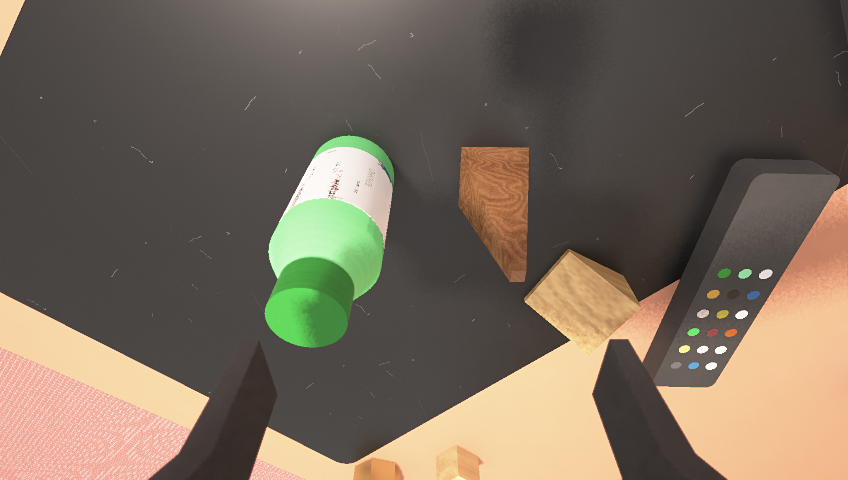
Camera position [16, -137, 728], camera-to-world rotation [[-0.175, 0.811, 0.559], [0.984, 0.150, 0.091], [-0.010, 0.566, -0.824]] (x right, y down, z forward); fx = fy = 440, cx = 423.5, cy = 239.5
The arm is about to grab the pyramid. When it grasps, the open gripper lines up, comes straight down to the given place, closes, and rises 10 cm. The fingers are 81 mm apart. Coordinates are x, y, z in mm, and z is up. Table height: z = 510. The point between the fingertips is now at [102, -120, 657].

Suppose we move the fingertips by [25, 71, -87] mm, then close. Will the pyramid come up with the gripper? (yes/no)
no

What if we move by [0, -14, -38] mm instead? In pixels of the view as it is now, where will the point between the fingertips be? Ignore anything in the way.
[388, 266]

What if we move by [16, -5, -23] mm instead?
[407, 338]

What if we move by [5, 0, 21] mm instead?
[429, 463]

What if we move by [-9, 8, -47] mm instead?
[460, 236]
